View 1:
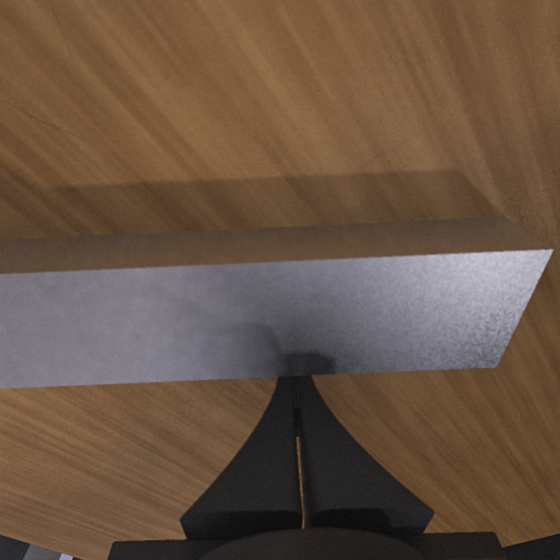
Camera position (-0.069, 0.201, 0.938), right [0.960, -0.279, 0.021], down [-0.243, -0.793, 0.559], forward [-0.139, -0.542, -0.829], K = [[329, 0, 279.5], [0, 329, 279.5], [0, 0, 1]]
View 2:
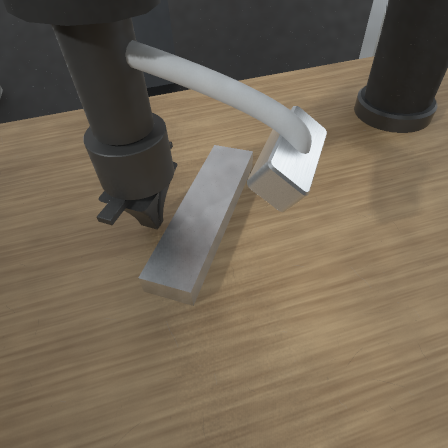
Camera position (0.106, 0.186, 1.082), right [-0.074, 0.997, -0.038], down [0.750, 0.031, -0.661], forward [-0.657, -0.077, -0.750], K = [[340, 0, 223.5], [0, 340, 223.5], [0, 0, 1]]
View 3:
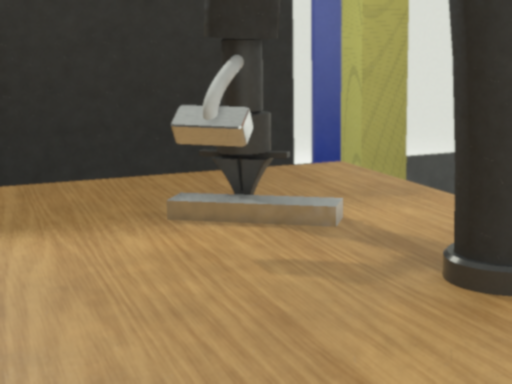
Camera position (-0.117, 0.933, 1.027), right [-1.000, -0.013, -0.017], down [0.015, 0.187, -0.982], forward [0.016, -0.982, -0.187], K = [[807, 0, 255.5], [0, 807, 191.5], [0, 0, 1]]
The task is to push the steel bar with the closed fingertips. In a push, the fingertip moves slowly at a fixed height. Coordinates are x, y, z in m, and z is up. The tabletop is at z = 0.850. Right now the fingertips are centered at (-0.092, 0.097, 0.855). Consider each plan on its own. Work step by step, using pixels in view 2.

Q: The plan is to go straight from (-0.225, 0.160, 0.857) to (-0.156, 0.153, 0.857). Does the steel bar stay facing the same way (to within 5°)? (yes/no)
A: Center of mass: (205, 212)
Path: (230, 136) to (219, 175)
Looking along the push, its line passes 0.002 m left of the center of mass.
That leaves almost no lever to turn it.
Answer: yes

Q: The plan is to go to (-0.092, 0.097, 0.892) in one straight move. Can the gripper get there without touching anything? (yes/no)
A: Path of the gripper's tip: (152, 223) to (143, 193)
Height above the table: 0.005 m to 0.042 m
Nothing is in the way.
Answer: yes

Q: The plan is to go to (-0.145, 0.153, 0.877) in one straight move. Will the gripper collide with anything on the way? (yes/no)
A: Path of the gripper's tip: (152, 223) to (217, 167)
Height above the table: 0.005 m to 0.027 m
After 0.027 m, a finger hits the steel bar at (185, 195).
Answer: yes

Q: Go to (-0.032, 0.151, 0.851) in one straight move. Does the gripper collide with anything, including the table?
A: Path of the gripper's tip: (152, 223) to (203, 285)
Height above the table: 0.005 m to 0.001 m
After 0.015 m, a finger hits the steel bar at (172, 217).
Answer: Yes.

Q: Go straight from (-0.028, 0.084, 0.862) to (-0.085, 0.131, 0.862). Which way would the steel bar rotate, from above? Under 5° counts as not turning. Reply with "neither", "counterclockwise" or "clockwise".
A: Center of mass: (205, 212)
Path: (116, 278) to (186, 224)
Looking along the push, its line passes 0.001 m left of the center of mass.
The fingertip meets that side 65° from head-on, so it slides along it, and the force ends up right of the center of mass.
That turns it counterclockwise.
Answer: counterclockwise

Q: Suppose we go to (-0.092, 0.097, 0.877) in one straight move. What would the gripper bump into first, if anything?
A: Path of the gripper's tip: (152, 223) to (147, 206)
Height above the table: 0.005 m to 0.027 m
Nothing is in the way.
Answer: Nothing
